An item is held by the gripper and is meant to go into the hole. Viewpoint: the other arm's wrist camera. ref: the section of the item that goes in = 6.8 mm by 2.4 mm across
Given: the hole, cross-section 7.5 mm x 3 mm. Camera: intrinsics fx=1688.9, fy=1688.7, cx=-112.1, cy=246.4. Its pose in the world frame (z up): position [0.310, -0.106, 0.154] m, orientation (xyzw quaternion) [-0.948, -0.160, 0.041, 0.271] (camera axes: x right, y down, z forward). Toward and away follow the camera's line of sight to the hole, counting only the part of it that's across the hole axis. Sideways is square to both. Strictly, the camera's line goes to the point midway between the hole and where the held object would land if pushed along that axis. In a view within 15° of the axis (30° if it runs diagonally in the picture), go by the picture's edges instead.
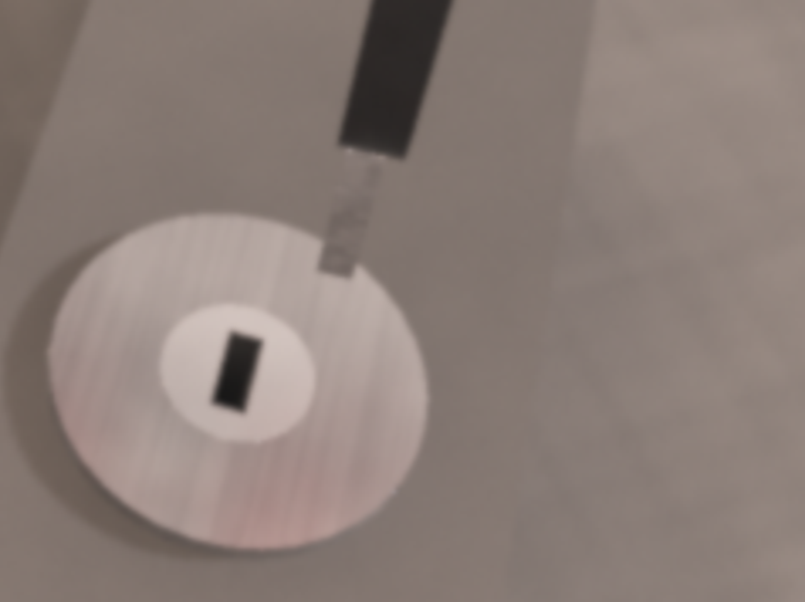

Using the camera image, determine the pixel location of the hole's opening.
(237, 371)
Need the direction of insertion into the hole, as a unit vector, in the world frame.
[0.00, 0.00, -1.00]
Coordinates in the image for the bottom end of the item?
(336, 263)
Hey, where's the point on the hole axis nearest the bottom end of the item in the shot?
(310, 189)
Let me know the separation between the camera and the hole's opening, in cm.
14.5 cm
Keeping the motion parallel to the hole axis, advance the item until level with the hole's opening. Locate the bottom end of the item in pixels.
(257, 437)
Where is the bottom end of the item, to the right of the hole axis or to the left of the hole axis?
right
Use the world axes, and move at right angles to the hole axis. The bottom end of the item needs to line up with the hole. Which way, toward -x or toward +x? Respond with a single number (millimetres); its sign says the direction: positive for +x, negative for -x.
-2.9
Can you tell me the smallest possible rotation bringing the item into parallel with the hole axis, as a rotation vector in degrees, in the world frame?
[0, 5, 0]
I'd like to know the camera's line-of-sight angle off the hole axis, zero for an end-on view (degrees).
30°
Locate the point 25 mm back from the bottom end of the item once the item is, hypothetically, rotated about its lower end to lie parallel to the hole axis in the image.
(443, 29)
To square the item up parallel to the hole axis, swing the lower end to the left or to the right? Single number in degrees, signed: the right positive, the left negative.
-5
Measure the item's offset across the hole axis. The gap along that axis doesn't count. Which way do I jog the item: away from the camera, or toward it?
away
